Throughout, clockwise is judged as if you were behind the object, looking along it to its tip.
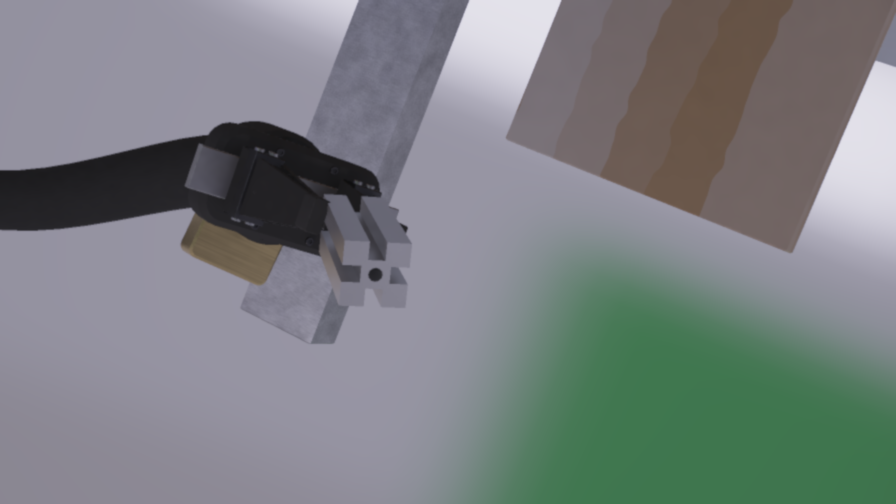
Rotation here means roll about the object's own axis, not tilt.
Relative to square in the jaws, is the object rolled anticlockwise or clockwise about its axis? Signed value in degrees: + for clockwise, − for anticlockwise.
+18
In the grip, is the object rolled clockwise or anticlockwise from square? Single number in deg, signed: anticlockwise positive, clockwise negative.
-18
